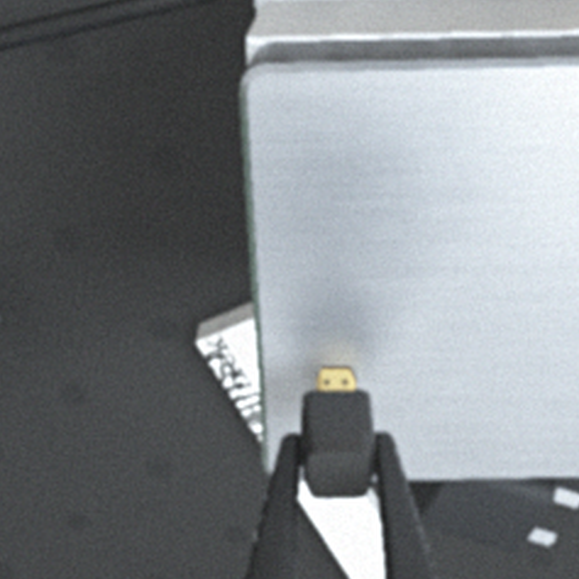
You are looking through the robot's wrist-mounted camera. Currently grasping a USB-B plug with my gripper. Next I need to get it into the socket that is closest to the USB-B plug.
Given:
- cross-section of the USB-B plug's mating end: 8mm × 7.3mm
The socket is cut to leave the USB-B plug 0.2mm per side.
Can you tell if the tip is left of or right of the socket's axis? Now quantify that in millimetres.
left, 0.2 mm
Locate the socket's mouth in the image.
x=336, y=383
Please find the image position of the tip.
x=335, y=383
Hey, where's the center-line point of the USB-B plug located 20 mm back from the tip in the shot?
x=337, y=439
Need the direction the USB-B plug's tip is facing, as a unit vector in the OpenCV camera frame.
[-0.01, -0.43, 0.90]
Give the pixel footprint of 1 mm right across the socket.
4.9
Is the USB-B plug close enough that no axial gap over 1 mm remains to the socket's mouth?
yes
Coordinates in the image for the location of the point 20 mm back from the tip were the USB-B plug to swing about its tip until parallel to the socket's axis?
x=336, y=439
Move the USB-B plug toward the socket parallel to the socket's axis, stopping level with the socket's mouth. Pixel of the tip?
x=335, y=383
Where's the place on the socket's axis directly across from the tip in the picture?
x=336, y=383
